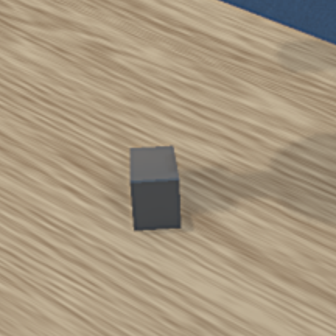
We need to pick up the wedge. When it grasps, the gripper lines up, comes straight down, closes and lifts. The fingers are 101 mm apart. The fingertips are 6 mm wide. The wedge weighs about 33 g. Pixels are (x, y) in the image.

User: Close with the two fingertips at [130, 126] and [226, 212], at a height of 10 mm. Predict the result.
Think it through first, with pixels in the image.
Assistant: Way in: clear.
The fingers overlap it by 9 mm from their tips.
They meet a corner or a slope.
That's too steep for friction to hold.
Answer: It slips out of the fingers as they lift.
